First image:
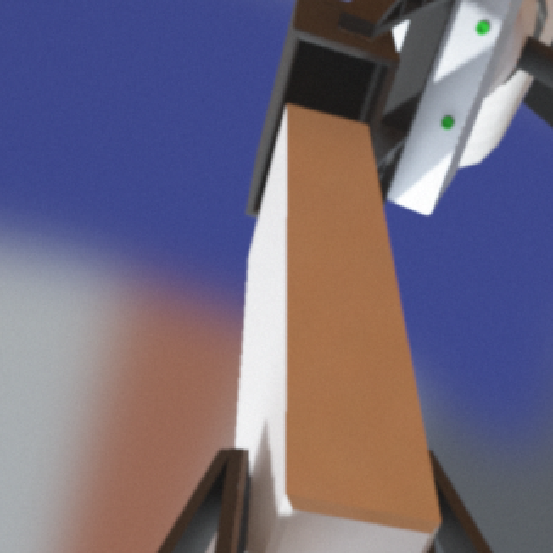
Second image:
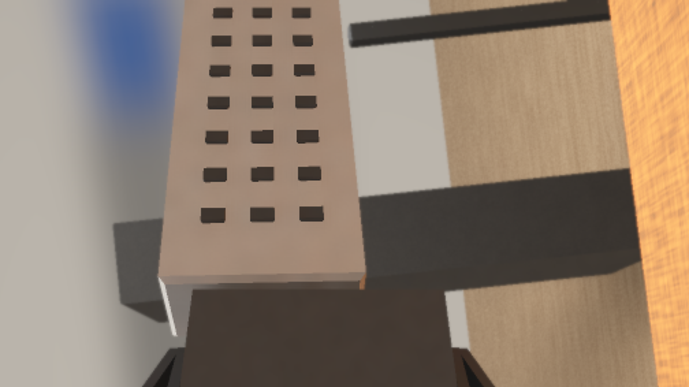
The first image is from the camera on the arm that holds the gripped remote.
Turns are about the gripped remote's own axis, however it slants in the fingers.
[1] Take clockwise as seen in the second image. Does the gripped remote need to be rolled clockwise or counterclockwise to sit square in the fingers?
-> clockwise
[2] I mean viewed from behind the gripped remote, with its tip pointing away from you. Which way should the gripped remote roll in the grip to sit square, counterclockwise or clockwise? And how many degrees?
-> counterclockwise, 15.2°
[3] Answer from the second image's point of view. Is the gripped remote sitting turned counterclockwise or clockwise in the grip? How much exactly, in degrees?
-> counterclockwise, 15.2°
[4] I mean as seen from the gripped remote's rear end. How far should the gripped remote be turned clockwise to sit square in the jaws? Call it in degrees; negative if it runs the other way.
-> -15.2
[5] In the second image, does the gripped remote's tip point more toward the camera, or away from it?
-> toward
